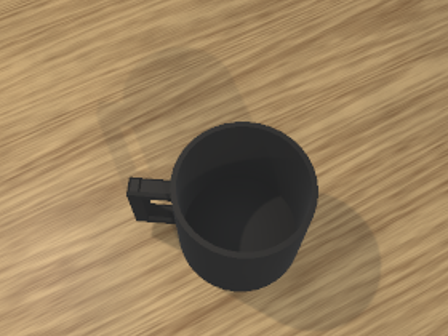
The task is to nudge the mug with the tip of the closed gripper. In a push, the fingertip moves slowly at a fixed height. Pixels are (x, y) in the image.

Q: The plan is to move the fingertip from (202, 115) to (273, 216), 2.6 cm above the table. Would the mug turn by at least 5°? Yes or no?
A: Yes
